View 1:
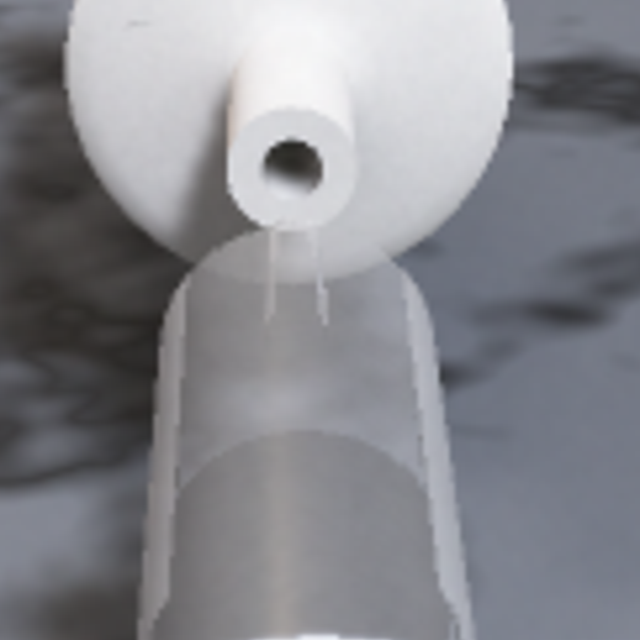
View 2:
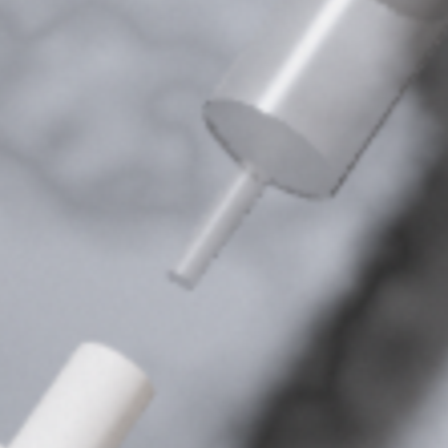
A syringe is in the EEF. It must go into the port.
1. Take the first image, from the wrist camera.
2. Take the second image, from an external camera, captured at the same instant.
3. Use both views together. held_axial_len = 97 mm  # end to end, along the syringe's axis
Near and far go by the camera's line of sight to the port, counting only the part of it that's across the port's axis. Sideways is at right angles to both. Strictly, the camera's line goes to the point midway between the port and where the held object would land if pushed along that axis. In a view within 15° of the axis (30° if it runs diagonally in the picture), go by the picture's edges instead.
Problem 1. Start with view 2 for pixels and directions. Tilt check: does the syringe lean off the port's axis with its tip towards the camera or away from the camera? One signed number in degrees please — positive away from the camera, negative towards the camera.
0

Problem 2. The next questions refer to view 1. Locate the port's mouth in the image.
[292, 170]

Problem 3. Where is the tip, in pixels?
[293, 237]

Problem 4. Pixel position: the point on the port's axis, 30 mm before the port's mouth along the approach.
[296, 345]

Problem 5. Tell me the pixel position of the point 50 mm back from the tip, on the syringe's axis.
[304, 610]

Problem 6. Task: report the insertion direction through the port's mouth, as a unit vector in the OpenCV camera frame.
[0.00, -0.62, 0.79]

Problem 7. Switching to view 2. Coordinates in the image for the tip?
[179, 280]

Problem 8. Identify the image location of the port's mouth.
[117, 371]

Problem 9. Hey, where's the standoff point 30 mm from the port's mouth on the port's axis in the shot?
[263, 159]

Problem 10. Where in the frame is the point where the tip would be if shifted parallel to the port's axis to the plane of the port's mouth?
[117, 371]

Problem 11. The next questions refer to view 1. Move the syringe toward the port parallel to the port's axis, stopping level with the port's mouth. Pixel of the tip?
[292, 170]
